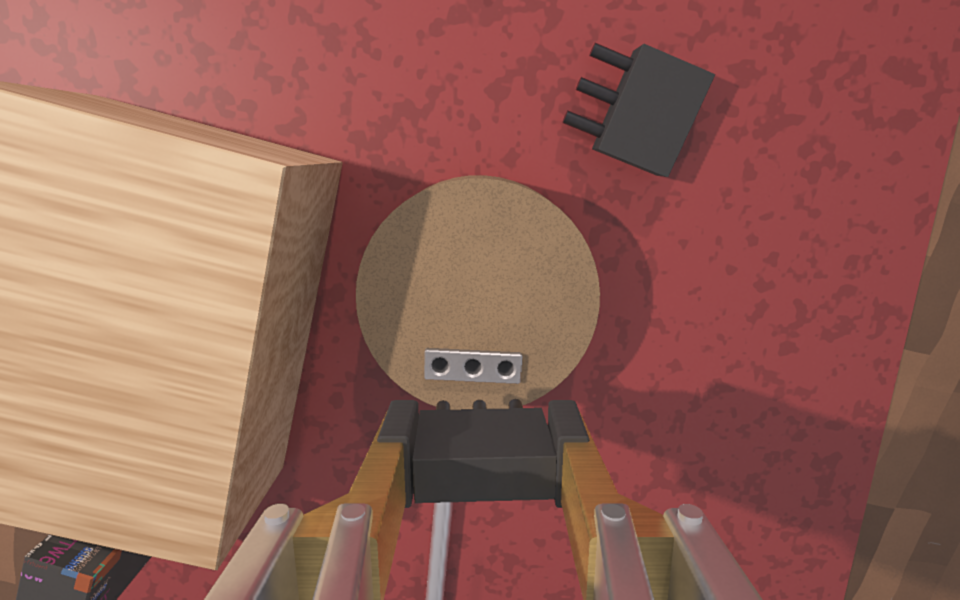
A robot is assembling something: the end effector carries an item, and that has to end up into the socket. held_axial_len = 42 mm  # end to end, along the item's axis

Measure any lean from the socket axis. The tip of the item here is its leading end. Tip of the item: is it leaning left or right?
Left.
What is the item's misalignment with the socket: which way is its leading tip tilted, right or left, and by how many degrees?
Left, 3 degrees
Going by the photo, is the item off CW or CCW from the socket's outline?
It's off 3° CCW.
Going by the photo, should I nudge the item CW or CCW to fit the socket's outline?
Nudge it 3° CW.
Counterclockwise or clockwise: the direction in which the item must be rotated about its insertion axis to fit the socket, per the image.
clockwise
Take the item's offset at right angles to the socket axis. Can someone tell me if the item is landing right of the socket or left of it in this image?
It's landing right of it.
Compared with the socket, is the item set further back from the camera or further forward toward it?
Further back
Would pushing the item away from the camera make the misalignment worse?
Yes
